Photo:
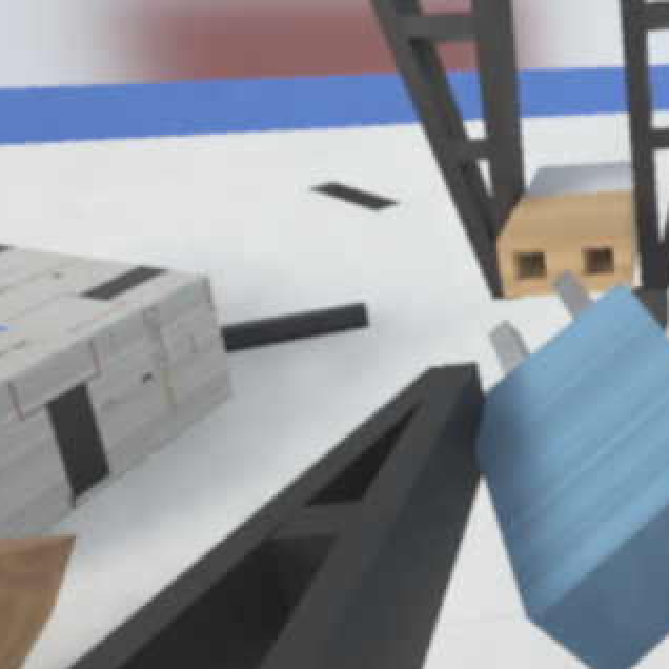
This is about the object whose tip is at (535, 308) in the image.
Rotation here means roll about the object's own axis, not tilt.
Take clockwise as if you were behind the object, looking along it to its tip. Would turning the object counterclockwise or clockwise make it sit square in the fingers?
Clockwise
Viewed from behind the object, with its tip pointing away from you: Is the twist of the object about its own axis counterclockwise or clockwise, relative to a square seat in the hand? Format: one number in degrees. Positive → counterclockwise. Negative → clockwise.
28
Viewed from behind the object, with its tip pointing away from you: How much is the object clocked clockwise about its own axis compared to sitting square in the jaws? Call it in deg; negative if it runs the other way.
-28
